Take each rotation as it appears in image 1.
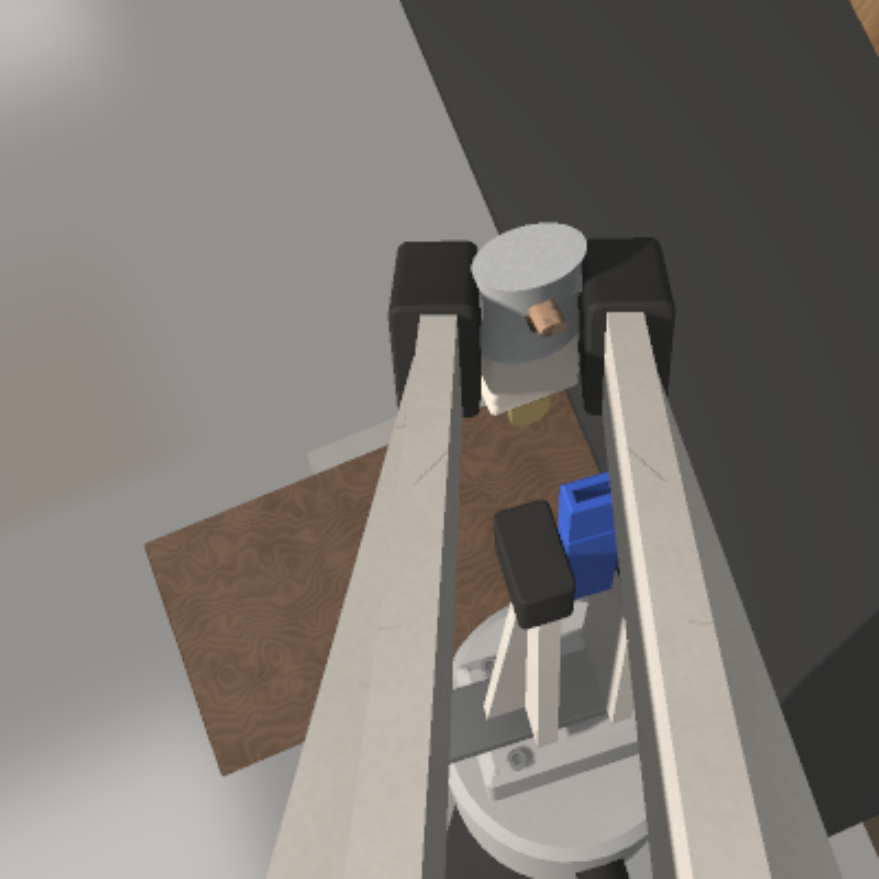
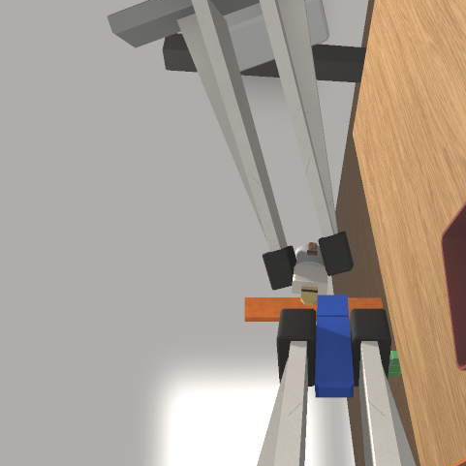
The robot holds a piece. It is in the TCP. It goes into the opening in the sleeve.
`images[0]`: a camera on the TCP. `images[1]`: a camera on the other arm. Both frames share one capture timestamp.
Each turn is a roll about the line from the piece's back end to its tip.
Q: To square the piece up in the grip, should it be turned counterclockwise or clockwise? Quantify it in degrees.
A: clockwise, 22 deg
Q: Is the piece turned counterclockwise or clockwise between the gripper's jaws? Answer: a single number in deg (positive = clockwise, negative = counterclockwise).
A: -22
